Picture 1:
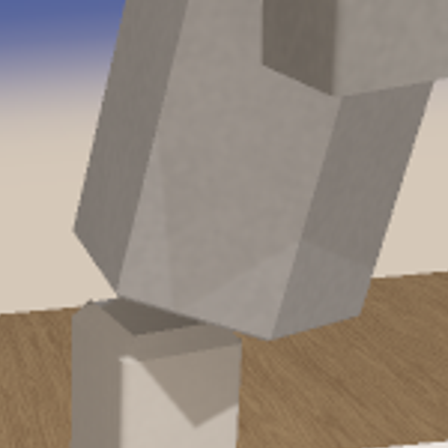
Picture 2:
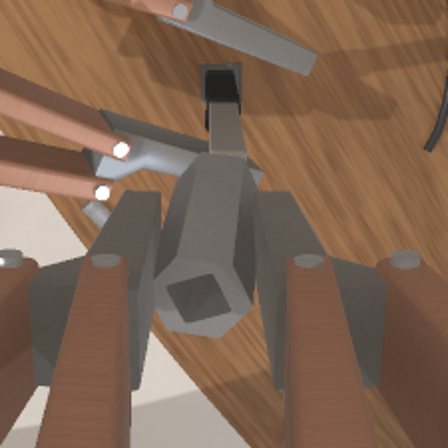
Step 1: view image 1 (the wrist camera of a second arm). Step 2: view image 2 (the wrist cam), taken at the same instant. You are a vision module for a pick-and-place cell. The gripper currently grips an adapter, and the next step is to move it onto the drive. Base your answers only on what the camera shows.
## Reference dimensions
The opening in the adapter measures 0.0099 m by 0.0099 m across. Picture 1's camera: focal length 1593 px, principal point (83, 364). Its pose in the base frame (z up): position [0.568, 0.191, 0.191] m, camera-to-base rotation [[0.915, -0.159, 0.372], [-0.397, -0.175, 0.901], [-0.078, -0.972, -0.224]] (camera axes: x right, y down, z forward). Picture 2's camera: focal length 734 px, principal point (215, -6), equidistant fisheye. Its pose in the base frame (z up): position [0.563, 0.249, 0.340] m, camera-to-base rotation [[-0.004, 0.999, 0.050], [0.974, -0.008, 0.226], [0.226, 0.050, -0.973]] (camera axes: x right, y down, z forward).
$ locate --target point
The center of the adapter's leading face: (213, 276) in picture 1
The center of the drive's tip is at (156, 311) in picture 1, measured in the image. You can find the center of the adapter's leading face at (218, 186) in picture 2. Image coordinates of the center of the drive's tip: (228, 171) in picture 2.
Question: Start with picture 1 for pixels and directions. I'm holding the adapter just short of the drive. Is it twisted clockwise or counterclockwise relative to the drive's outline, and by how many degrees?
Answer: Counterclockwise, 23 degrees.
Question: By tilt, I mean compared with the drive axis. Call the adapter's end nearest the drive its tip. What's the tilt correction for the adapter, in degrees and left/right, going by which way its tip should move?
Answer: 12° right
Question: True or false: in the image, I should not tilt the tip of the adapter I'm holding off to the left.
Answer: True
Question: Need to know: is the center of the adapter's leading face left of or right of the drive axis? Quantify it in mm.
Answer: Right, 4 mm
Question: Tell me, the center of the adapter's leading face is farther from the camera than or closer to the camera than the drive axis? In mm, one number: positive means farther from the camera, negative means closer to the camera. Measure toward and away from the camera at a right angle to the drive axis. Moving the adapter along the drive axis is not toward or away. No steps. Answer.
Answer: -1
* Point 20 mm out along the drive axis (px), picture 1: (164, 32)
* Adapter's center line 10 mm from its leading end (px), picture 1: (250, 141)
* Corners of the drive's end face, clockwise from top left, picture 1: (83, 300), (180, 284), (230, 322), (130, 340)
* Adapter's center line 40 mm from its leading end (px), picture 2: (201, 281)
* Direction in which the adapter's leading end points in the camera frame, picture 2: [0.09, -0.23, 0.97]
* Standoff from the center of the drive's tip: 3 mm
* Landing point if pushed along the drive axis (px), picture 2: (218, 183)
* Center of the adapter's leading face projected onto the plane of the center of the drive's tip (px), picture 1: (211, 317)
